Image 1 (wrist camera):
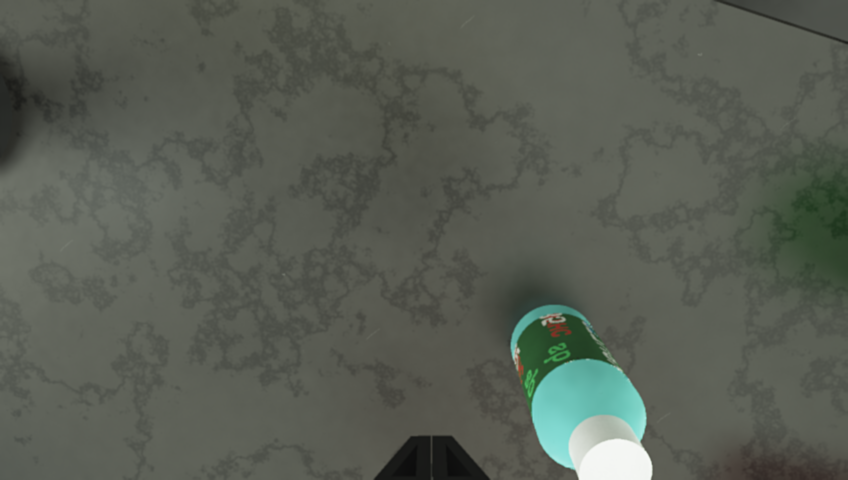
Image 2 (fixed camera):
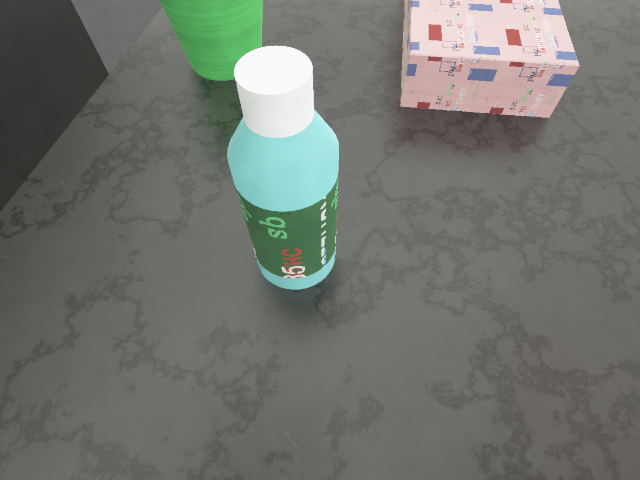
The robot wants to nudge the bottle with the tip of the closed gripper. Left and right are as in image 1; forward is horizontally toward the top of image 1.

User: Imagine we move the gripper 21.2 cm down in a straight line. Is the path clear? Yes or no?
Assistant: Yes
